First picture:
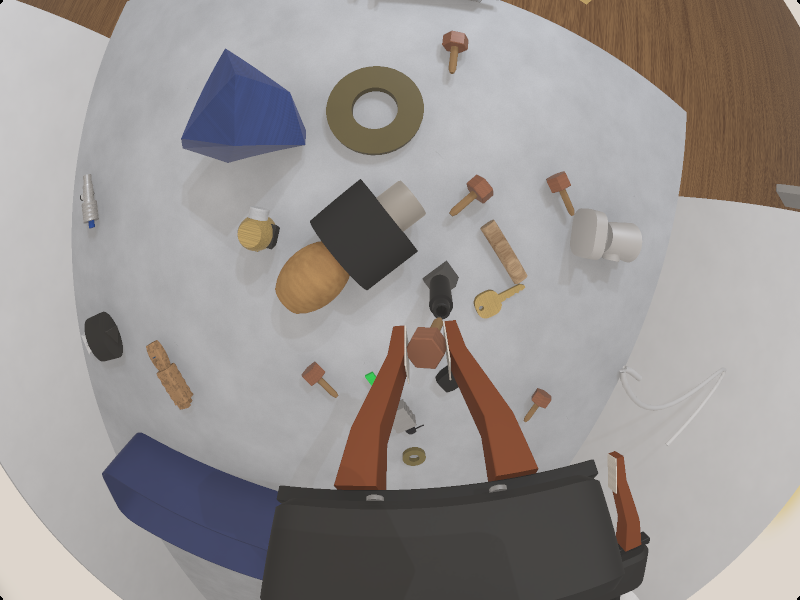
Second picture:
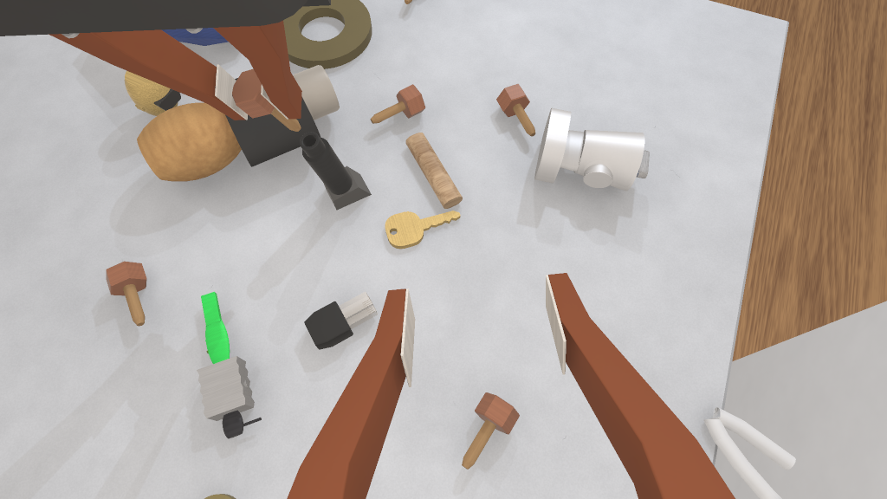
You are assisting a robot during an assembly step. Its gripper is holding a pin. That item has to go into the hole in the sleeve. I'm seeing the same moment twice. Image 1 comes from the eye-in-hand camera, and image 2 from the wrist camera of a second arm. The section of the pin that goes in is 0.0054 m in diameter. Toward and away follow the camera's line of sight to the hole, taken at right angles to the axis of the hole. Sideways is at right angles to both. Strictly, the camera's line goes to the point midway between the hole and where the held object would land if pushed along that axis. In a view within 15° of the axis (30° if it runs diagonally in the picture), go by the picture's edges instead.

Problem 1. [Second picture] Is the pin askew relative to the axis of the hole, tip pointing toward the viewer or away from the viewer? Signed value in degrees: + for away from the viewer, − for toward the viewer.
-8
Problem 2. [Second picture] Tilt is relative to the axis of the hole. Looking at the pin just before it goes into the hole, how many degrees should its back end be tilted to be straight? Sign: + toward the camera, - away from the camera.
+8°
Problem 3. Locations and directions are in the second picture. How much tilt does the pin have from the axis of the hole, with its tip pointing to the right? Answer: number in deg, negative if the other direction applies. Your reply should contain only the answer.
11
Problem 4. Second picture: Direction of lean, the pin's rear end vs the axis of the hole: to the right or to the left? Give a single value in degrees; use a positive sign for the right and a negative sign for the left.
-11
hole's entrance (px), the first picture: (441, 311)
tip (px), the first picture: (439, 320)
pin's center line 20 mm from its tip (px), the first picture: (430, 339)
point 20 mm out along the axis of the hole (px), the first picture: (442, 329)
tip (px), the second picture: (297, 128)
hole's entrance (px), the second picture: (309, 140)
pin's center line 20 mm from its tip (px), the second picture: (268, 103)
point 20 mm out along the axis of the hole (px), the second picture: (291, 115)
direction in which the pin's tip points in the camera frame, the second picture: [0.37, 0.33, 0.87]
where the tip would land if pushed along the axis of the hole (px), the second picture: (306, 140)
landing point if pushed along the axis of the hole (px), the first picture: (439, 311)
